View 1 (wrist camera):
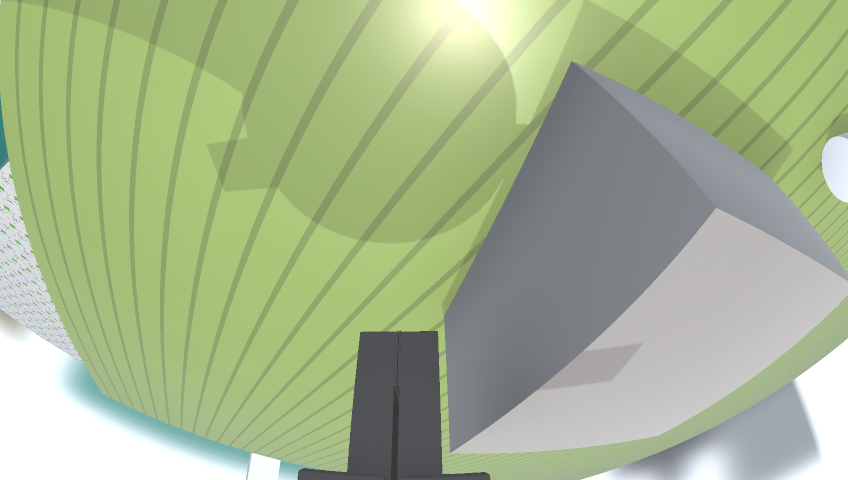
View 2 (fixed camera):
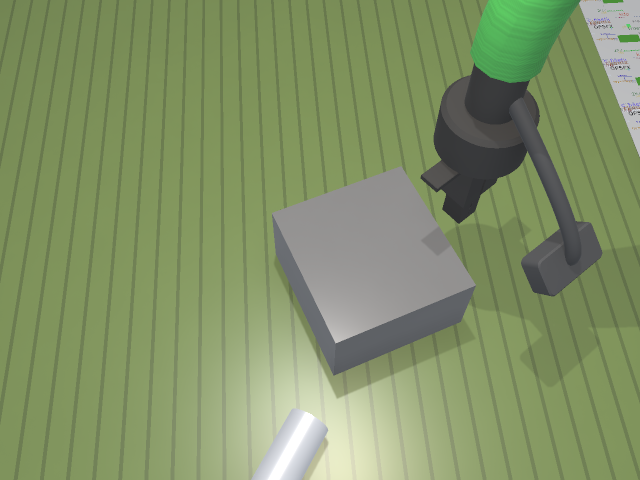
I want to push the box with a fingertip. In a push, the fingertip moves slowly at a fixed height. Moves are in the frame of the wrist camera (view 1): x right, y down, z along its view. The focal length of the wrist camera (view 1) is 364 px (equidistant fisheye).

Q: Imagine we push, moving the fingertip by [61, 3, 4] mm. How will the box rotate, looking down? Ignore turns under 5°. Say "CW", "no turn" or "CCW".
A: no turn

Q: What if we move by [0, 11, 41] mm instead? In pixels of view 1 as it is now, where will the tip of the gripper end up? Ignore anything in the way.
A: [407, 344]

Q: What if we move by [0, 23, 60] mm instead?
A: [409, 357]

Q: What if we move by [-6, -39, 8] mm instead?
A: [383, 232]

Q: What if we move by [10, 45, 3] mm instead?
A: [431, 455]

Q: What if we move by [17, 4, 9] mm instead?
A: [451, 352]

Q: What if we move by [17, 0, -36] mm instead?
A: [464, 392]

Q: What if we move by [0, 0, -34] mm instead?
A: [393, 389]
